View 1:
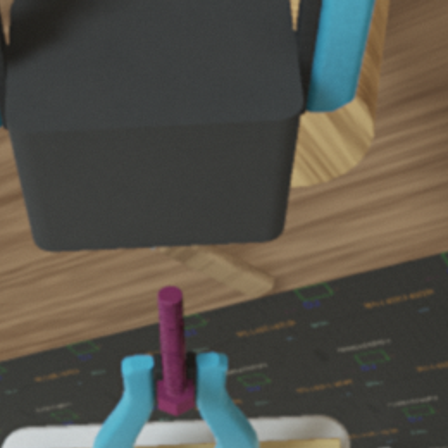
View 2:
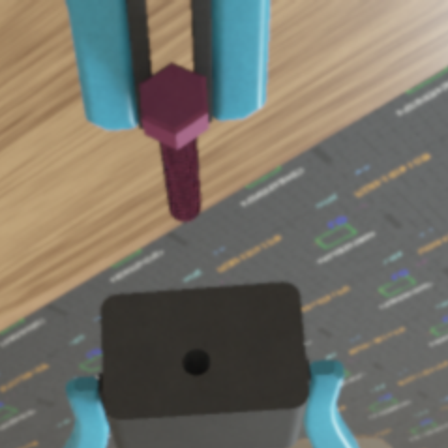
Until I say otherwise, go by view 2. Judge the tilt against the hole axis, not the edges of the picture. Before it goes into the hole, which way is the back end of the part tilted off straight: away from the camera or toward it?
The back end is tilted 8.9° toward the camera.
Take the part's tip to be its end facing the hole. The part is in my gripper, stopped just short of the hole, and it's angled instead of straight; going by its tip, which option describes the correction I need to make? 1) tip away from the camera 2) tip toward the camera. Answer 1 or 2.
2
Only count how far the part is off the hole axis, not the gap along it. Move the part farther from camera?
No
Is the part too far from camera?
Yes
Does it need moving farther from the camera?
No.
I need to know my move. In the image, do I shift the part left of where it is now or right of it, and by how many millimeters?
Right of it, 1 mm
